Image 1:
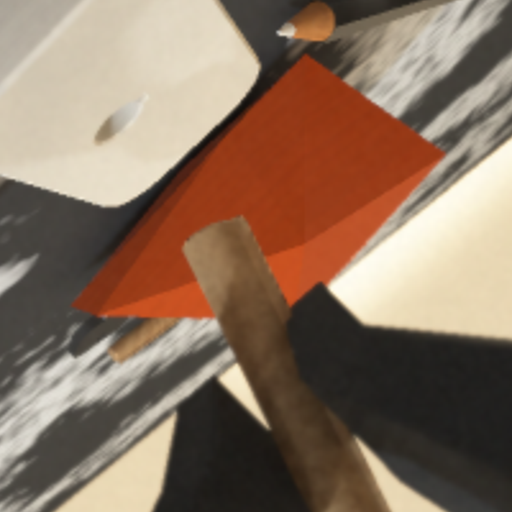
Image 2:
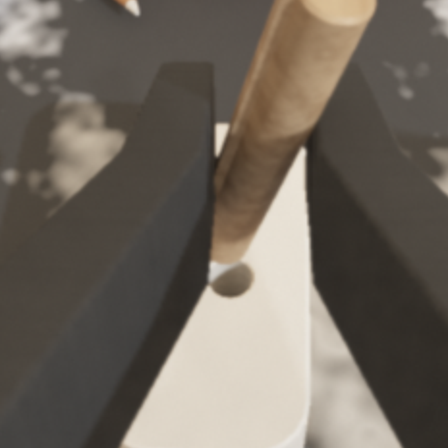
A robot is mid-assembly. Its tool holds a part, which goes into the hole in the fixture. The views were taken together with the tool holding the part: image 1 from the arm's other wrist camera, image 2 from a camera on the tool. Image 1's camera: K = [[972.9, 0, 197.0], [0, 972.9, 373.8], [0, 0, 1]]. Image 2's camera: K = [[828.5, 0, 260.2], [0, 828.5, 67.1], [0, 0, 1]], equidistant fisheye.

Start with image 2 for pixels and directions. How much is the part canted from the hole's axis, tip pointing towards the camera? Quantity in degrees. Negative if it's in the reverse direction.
-9
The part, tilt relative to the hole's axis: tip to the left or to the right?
left
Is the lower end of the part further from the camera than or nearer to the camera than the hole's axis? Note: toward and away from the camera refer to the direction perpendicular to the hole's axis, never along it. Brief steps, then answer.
Image 2: tip at (222, 242), hole at (230, 277)
Image 1: tip at (208, 233), hole at (118, 123)
Let g be the gap along the axis, d the offset away from image 2's camera, and s the offset to the right in image 2
s ≈ -0.7 mm
In image 2 it looks 4.9 mm out along the axis: 0.49 g + 0.87 d = 4.9
In image 1 it looks 16.4 mm out along the axis: 0.94 g + 0.32 d + 0.07 s = 16.4
Solving: g = 19.3 mm, d = -5.2 mm
Final answer: nearer
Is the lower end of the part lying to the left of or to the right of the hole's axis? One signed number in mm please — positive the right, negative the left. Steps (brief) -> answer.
Tip at (222, 242), hole at (230, 277)
Gap along the axis ≈ 19.2 mm
Pushed straight in, it lands at (227, 306)
Its miss has a component of 4.7 px to the left
Scale that way ≈ 6.33 px/mm
Offset = 4.7 / 6.33 = 0.7 mm
Final answer: -0.7
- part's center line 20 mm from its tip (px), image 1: (282, 384)
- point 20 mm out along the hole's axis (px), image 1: (220, 242)
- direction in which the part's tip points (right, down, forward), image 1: [-0.42, -0.89, 0.16]
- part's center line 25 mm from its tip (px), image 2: (264, 152)
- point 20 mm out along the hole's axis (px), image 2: (225, 206)
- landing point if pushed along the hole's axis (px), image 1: (106, 114)
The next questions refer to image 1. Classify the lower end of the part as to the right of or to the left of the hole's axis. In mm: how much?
0.5 mm left
